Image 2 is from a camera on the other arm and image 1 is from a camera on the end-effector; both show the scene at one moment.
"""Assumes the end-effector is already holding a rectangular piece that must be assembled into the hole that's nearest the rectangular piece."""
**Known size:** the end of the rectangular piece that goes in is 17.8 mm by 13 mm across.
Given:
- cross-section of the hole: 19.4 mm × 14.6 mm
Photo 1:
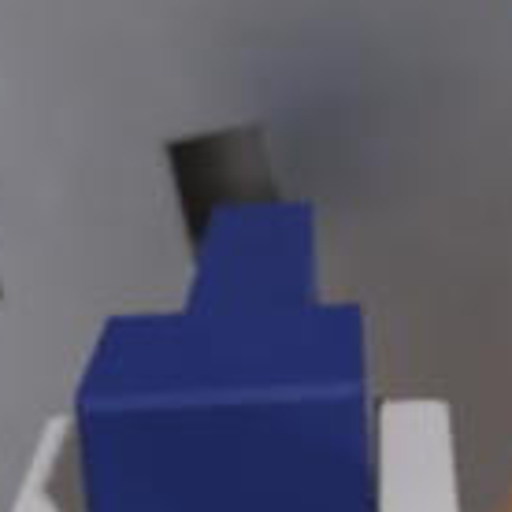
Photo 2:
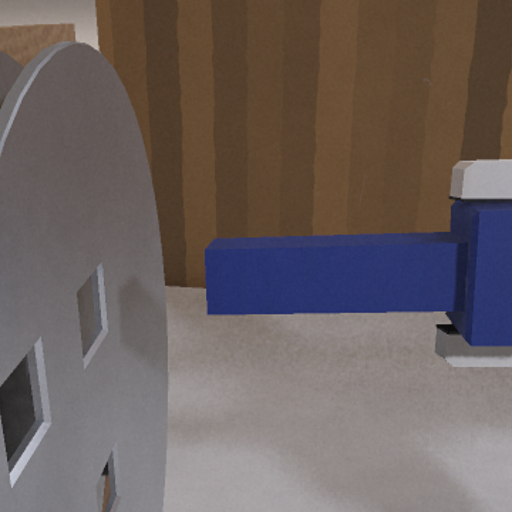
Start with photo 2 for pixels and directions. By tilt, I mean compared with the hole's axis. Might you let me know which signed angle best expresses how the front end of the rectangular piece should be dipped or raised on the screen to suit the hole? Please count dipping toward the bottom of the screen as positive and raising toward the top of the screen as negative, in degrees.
-2°
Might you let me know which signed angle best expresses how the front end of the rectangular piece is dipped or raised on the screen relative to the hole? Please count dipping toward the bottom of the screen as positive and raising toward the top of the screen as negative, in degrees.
+2°
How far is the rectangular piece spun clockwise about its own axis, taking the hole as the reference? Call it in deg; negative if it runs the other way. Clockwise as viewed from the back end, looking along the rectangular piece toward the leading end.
8
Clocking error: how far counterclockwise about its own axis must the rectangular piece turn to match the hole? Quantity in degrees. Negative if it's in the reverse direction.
8
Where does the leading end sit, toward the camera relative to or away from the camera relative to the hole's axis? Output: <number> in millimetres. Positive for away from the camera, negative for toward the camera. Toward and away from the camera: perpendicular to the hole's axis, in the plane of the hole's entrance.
1.1
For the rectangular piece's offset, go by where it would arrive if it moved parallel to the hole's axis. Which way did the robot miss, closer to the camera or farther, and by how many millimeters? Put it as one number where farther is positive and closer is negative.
+1.1 mm
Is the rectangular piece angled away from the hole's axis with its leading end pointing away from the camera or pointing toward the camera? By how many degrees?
Away, 1°
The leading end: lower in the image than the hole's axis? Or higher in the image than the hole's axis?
Higher
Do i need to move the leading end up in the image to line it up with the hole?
No
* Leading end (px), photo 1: x=268, y=267
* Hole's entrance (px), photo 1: x=226, y=199
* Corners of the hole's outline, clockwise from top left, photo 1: x=164, y=145, x=261, y=128, x=287, y=251, x=192, y=268
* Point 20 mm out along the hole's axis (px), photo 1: x=210, y=240
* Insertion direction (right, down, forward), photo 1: [-0.04, -0.29, 0.96]
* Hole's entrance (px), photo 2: x=93, y=313
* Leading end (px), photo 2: x=211, y=275
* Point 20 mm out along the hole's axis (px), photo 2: x=187, y=315
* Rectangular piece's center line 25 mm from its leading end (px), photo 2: x=333, y=272
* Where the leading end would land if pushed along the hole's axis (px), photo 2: x=94, y=274
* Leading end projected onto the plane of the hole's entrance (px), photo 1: x=281, y=214
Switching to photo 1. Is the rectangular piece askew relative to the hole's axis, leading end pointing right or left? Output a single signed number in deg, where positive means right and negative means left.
-2
